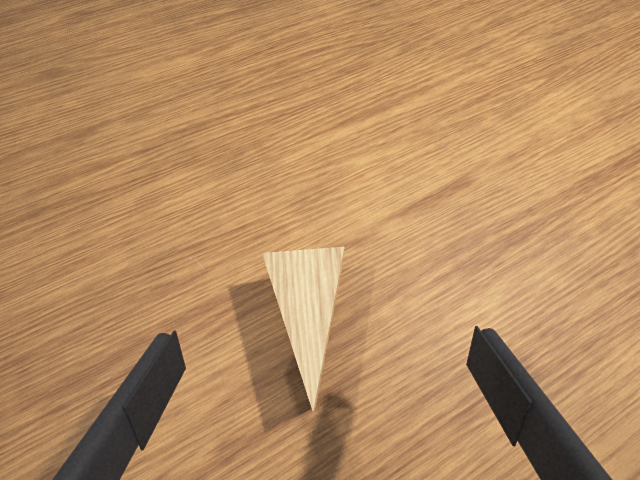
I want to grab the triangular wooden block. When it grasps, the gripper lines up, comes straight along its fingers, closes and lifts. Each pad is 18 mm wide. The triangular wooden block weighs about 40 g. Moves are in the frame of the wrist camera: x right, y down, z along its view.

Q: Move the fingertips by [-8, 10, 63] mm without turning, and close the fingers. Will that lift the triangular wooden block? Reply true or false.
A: true
